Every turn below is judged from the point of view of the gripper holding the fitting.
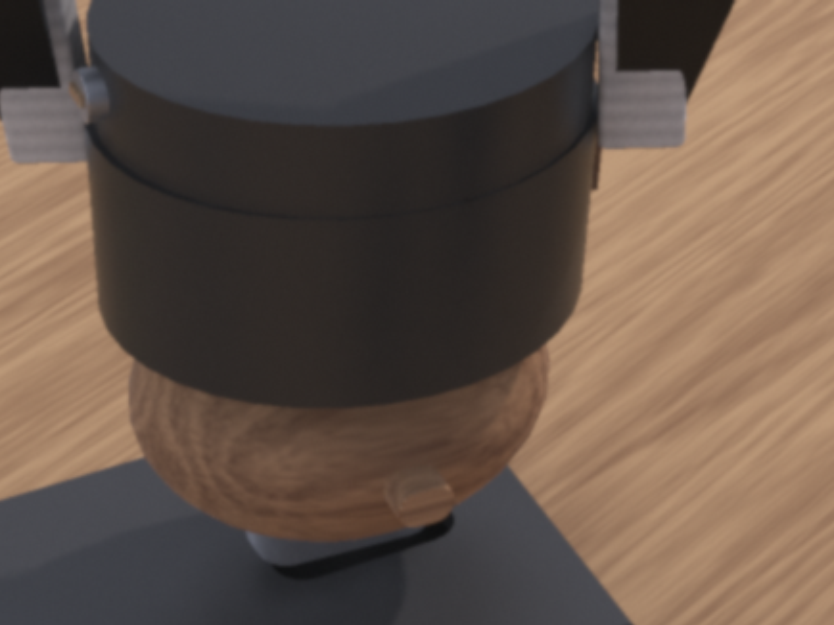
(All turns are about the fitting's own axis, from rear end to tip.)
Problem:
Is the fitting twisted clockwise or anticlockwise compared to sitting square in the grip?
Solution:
anticlockwise
